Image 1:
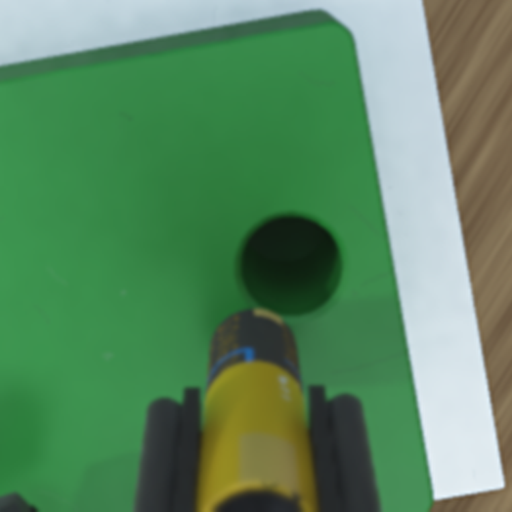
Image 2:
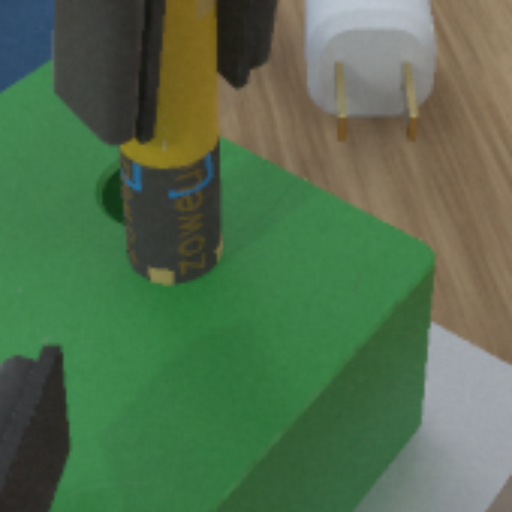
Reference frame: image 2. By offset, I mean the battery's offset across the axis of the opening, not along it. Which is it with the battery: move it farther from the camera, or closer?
Move it farther from the camera, 10.8 mm.
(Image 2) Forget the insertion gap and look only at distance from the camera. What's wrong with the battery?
Too close to the camera.
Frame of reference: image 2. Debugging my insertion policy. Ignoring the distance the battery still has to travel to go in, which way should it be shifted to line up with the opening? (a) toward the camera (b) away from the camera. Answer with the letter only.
b
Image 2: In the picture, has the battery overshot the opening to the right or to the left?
It has overshot to the right.
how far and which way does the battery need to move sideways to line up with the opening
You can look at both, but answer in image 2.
1.9 mm left
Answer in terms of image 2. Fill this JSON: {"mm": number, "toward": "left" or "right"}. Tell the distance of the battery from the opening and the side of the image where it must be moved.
{"mm": 1.9, "toward": "left"}
